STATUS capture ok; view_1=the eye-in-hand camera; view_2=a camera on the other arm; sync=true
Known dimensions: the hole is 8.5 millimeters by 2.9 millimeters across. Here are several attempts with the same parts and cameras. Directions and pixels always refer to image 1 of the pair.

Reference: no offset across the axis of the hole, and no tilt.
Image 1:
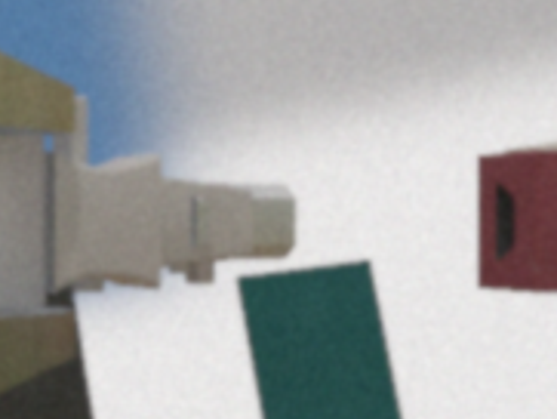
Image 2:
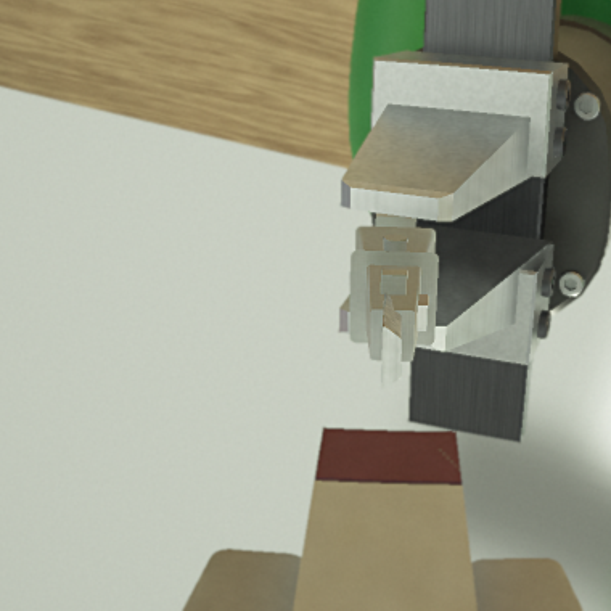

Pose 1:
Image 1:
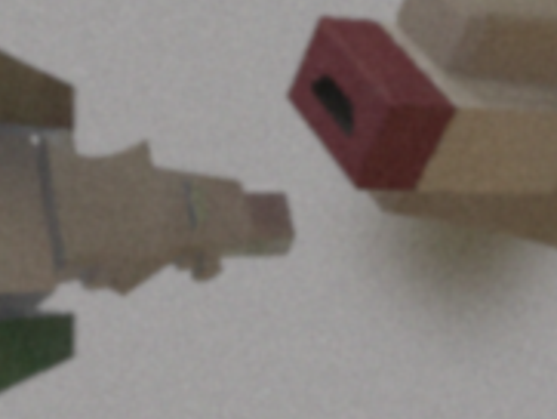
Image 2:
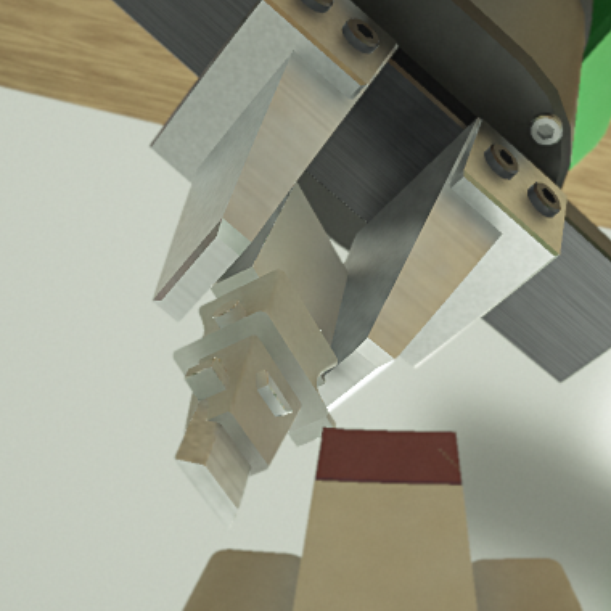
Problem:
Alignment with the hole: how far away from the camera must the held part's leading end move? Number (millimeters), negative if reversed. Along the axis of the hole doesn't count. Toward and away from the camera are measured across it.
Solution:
-7.3

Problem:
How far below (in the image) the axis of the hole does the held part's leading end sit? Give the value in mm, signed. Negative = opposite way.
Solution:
11.2

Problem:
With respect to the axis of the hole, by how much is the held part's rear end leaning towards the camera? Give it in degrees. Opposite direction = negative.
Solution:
2
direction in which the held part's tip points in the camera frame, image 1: [0.90, -0.01, 0.43]

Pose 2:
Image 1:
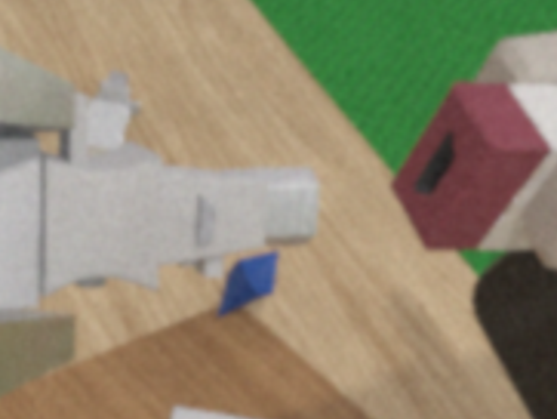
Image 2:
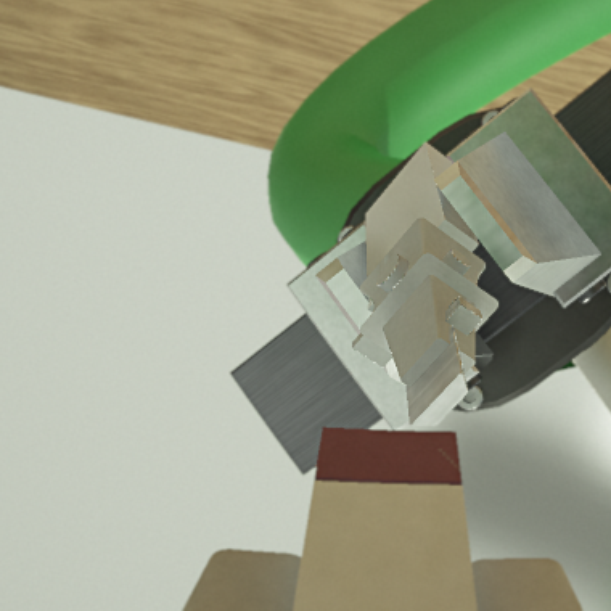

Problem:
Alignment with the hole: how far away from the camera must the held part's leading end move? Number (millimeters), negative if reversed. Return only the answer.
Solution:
2.9

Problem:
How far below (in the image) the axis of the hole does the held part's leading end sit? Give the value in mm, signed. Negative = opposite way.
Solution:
3.9

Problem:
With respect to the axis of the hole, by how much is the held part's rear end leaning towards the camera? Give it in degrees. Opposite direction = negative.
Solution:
-6
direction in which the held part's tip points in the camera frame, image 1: [0.97, -0.04, 0.25]

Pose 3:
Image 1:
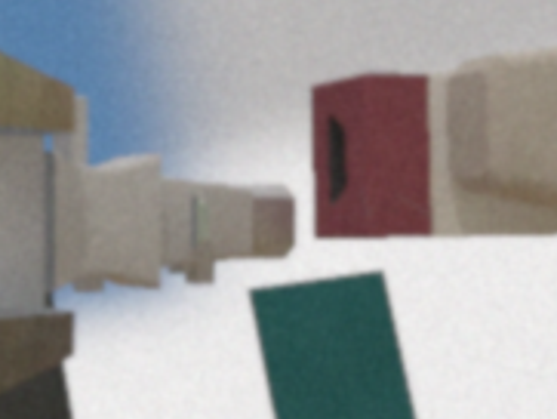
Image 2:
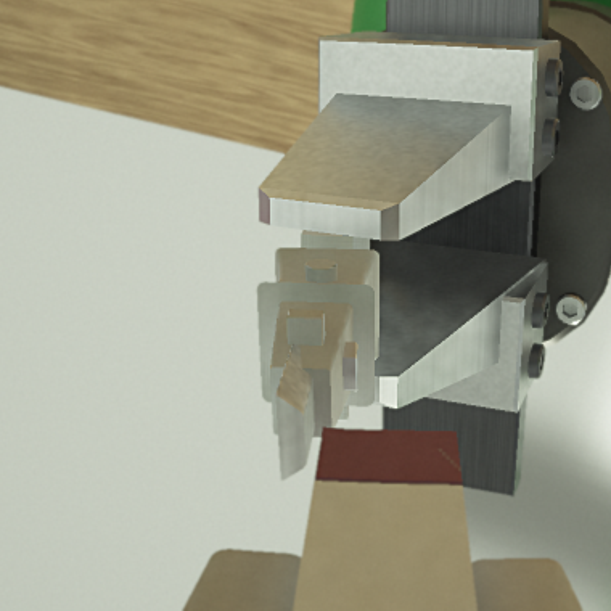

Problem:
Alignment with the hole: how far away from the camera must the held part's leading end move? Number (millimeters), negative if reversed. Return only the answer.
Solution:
-6.8

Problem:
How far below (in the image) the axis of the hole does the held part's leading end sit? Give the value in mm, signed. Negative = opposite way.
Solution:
5.9

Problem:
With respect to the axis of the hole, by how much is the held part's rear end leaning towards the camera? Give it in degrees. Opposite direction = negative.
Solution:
1
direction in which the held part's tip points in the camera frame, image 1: [0.92, 0.00, 0.40]

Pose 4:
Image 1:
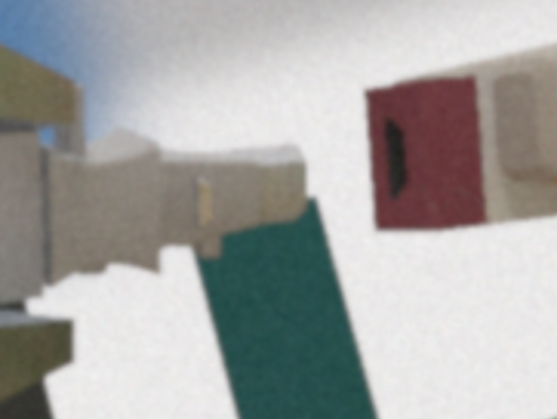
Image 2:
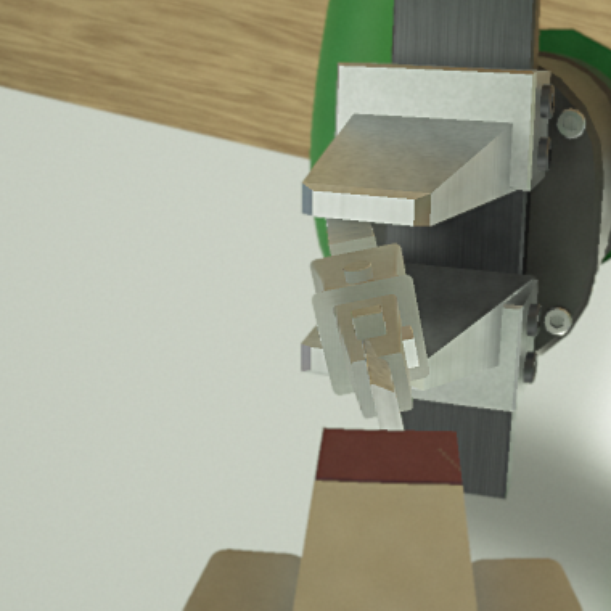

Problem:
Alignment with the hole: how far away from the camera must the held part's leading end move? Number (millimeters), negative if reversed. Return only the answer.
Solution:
-0.1

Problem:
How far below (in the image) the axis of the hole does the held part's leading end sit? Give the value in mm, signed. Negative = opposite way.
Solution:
1.6

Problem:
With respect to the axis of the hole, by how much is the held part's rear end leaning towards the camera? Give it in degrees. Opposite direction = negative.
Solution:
-7
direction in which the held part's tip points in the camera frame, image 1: [0.94, -0.10, 0.32]
